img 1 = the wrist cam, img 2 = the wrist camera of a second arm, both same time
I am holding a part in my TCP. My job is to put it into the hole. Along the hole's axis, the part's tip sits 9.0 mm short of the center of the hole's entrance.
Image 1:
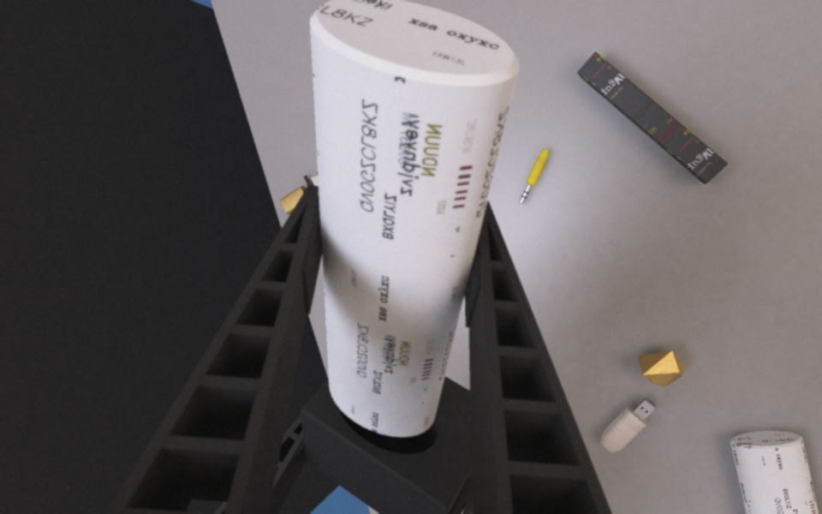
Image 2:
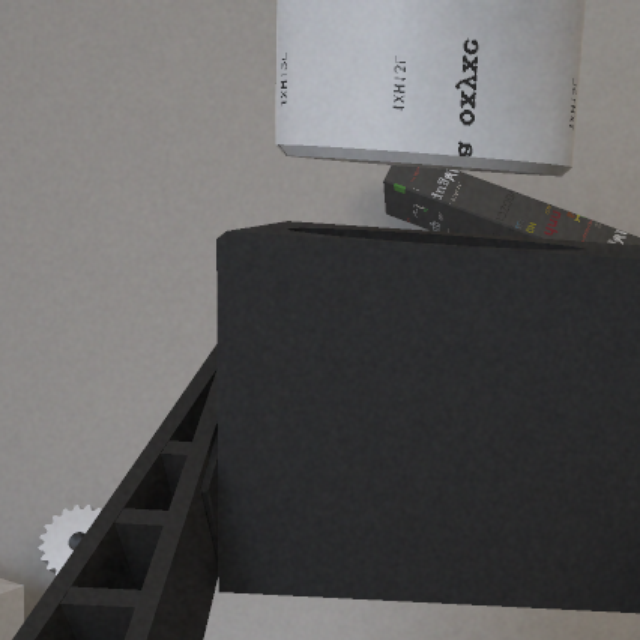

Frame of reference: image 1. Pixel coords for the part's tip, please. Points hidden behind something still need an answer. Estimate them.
(381, 398)
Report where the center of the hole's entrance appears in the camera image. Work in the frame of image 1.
(386, 411)
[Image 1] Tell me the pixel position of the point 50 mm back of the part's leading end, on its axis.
(389, 307)
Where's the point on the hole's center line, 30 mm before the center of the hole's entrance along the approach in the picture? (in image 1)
(391, 364)
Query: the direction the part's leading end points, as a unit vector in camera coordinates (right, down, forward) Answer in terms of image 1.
[-0.08, 0.67, 0.74]
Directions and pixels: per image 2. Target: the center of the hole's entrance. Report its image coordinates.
(437, 238)
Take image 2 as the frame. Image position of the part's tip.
(426, 166)
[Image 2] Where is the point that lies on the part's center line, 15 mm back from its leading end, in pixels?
(432, 40)
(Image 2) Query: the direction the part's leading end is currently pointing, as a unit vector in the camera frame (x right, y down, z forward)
[-0.07, 0.97, 0.25]
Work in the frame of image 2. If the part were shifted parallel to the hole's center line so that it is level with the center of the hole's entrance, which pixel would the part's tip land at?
(423, 238)
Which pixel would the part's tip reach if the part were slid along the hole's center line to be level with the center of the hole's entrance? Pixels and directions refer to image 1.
(380, 411)
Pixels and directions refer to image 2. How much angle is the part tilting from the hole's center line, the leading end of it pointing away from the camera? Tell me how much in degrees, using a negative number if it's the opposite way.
0.0
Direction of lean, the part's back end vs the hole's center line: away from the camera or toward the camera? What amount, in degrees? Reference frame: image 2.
0.0°
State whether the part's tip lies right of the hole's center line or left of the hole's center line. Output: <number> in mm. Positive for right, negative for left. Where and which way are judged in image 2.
-2
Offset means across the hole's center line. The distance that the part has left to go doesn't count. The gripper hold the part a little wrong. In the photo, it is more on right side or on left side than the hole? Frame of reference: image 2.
Left side
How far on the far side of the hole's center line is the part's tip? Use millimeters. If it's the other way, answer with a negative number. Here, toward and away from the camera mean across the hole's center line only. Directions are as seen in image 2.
-1
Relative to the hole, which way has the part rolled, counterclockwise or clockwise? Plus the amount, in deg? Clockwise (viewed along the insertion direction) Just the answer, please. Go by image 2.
counterclockwise, 6.1°
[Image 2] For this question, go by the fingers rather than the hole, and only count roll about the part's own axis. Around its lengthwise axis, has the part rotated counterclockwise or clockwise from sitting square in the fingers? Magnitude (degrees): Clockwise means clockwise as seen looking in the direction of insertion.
clockwise, 24.2°
